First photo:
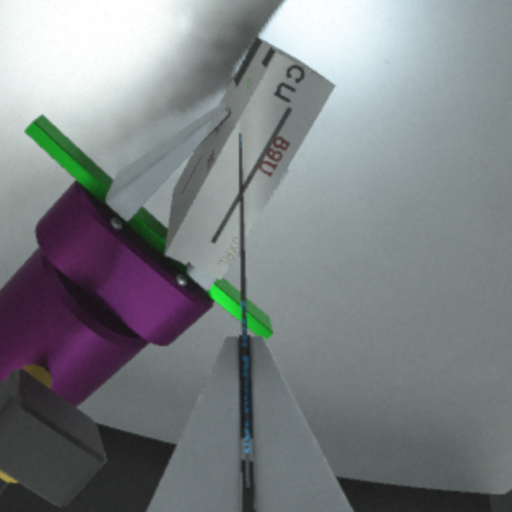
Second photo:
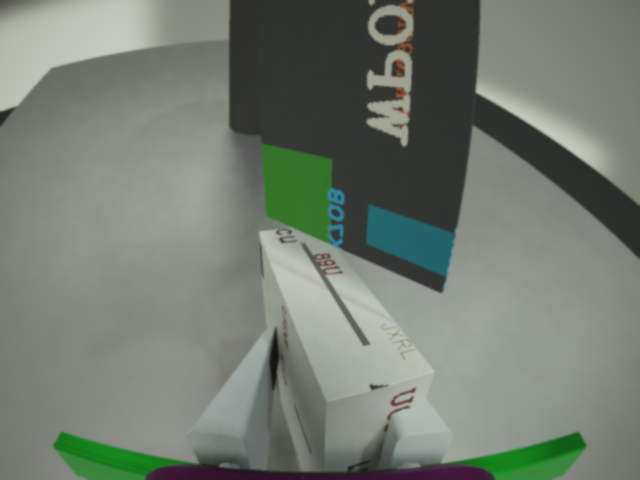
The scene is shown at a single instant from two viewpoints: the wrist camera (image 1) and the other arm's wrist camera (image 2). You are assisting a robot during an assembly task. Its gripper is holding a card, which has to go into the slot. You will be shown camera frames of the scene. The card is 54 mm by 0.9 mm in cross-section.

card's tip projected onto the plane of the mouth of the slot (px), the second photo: [338, 298]
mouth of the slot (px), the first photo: [250, 177]
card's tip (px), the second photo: [340, 248]
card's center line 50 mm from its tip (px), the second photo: [344, 23]

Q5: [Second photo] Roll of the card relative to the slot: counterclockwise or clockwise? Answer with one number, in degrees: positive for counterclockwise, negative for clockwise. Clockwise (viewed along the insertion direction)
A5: 30

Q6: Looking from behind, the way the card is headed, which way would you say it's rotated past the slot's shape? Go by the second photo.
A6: Counterclockwise.
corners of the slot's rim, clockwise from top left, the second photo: [299, 243], [305, 242], [370, 342], [362, 344]
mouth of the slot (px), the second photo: [327, 282]

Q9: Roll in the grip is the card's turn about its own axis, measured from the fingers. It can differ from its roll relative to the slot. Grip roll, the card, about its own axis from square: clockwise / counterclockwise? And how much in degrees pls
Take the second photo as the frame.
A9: 0°
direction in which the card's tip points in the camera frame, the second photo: [0.00, 0.88, 0.48]

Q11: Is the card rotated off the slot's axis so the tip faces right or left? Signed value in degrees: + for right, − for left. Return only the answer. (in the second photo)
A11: 0

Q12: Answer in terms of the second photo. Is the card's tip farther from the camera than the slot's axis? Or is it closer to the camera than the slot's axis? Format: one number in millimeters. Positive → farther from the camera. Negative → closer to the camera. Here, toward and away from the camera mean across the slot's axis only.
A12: -8

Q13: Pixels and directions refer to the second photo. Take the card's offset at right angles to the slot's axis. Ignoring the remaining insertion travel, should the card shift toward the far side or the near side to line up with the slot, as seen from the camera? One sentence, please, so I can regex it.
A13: It should shift toward the far side.
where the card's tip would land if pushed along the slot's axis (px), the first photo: [238, 198]
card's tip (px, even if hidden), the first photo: [241, 213]

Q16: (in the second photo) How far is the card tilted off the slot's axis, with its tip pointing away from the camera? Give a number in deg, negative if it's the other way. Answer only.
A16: 4

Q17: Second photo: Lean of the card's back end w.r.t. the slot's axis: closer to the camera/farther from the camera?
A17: closer
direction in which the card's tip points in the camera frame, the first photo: [-0.02, -0.38, 0.93]
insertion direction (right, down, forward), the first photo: [-0.08, -0.34, 0.94]
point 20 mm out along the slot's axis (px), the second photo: [328, 213]
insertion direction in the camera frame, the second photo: [-0.01, 0.91, 0.41]

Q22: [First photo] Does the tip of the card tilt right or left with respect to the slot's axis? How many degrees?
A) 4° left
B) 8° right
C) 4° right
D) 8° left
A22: C

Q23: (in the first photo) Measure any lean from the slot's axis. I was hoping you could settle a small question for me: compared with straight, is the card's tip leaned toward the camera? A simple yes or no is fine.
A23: Yes

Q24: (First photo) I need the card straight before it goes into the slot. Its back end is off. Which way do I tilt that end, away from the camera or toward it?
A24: Toward the camera.
